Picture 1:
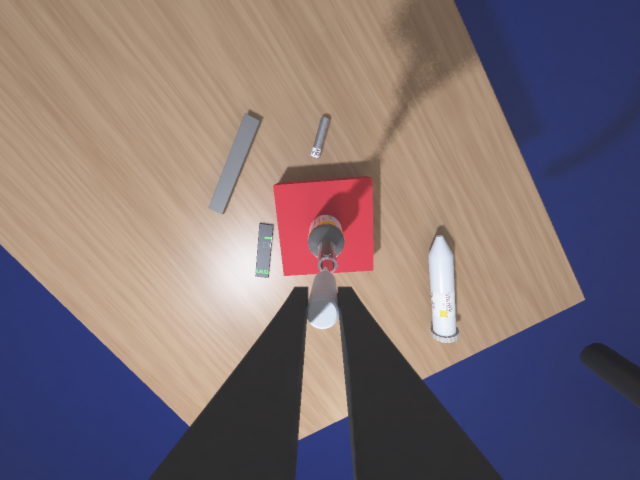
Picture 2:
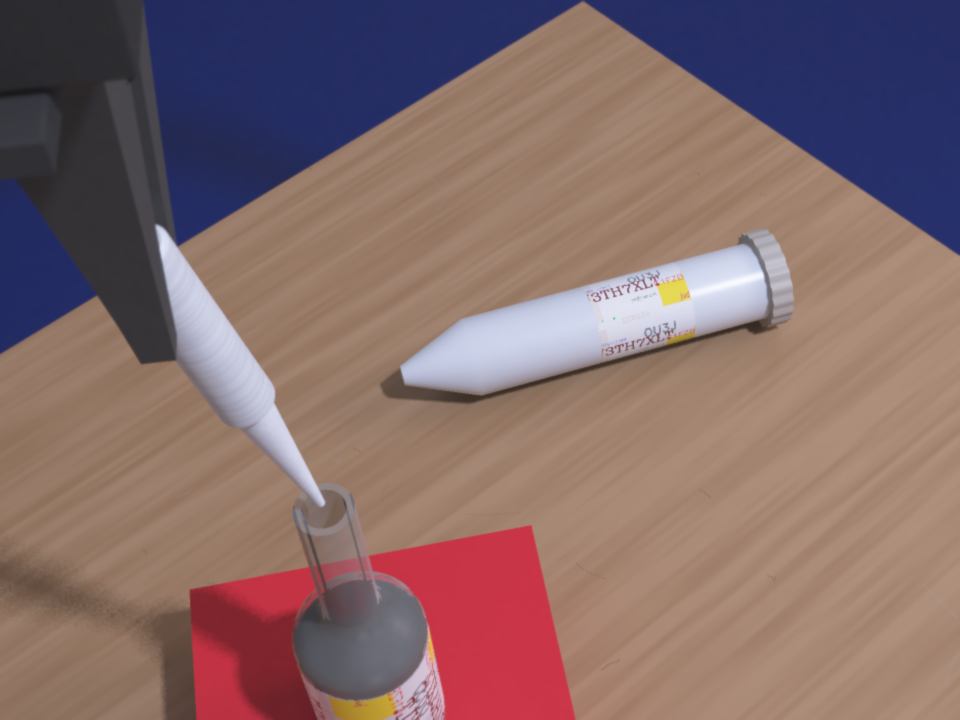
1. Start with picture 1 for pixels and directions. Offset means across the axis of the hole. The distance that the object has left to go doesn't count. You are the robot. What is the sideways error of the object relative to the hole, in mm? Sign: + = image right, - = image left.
-1.5 mm

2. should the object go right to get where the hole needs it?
yes

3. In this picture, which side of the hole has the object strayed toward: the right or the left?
It has strayed toward the left.

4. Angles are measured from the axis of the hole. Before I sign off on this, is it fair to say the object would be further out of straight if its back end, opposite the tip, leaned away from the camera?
No

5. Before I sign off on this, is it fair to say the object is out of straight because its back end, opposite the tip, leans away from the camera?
No
